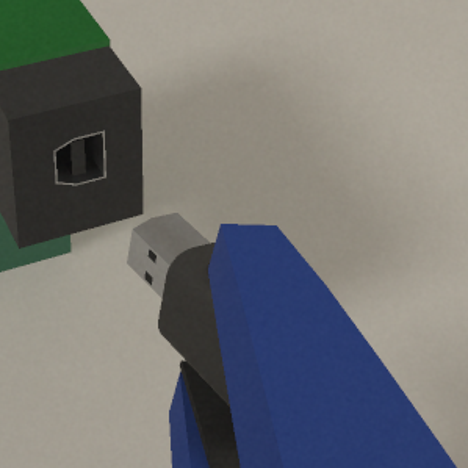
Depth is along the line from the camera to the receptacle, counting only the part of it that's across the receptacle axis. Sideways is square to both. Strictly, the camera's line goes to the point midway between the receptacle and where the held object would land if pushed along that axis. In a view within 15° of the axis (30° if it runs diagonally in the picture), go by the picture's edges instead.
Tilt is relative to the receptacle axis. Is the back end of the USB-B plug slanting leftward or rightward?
It slants rightward.
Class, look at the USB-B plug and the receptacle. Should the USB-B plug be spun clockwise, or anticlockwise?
anticlockwise
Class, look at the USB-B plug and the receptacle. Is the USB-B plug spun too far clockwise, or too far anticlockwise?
clockwise
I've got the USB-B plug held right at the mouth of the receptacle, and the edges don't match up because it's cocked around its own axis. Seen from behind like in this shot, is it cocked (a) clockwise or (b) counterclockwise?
a
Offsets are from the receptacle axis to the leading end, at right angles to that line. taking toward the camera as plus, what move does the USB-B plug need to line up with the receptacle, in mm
+1.2 mm
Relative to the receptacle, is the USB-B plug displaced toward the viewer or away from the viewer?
Away from the viewer
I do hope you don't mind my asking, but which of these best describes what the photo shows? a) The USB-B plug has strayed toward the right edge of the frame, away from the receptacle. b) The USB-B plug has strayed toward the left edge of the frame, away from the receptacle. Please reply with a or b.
a
